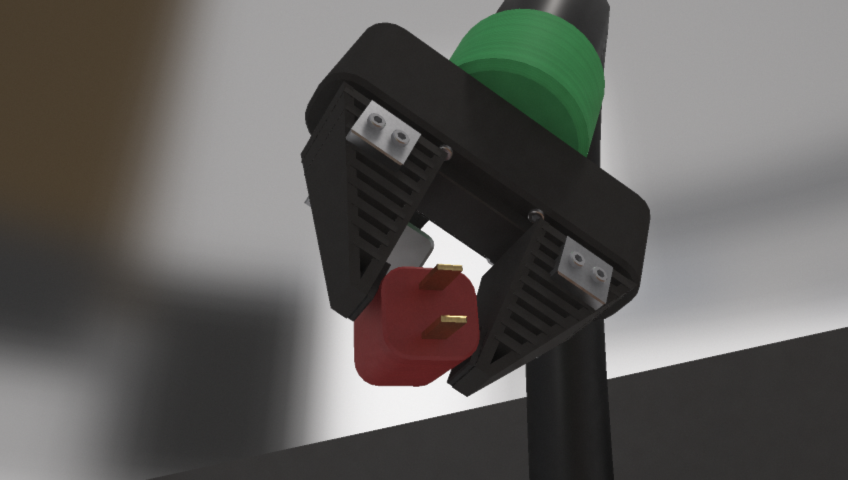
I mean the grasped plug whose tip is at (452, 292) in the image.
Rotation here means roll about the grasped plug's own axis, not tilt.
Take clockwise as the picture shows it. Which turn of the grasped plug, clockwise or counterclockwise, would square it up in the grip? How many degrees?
clockwise, 31°

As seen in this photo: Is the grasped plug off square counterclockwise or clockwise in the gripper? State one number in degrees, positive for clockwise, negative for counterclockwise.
-31
